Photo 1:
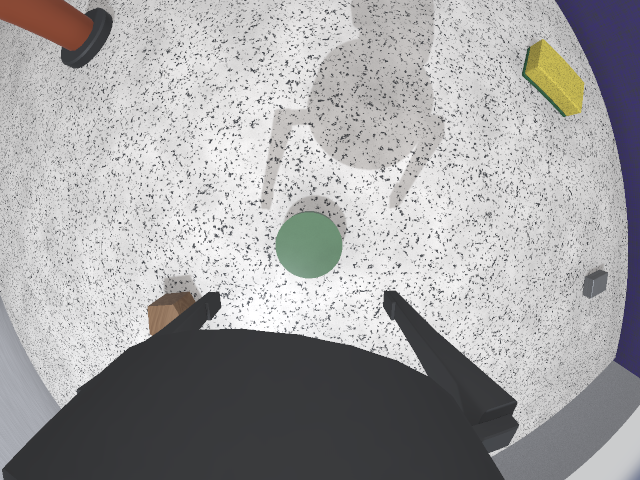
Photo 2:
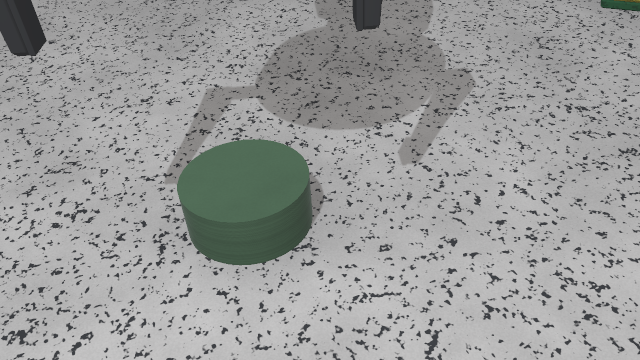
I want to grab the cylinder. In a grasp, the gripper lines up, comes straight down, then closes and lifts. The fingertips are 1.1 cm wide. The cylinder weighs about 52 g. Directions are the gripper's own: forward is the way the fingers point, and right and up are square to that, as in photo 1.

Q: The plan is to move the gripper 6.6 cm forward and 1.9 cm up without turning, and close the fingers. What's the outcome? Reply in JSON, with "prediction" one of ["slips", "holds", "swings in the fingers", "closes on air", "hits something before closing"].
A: {"prediction": "closes on air"}
